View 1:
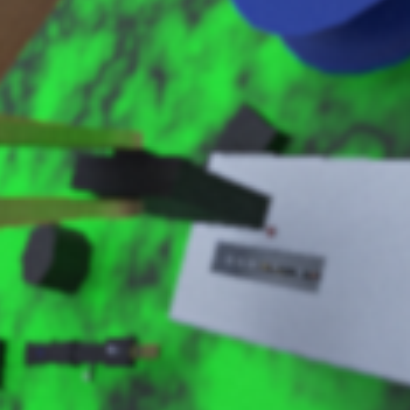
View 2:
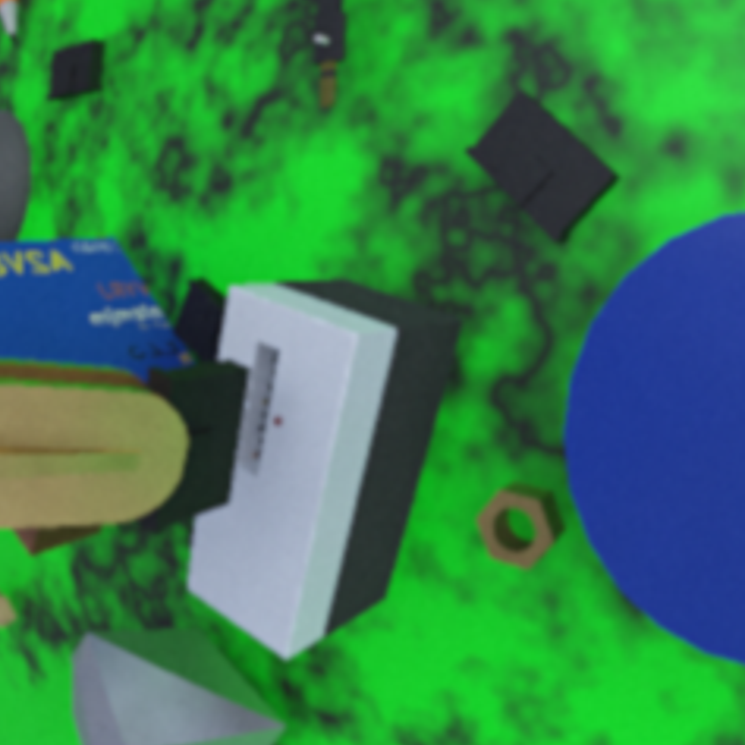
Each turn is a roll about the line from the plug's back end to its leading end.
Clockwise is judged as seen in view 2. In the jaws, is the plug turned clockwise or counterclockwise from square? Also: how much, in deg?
Clockwise, 1 degree
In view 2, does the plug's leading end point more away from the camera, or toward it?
Away
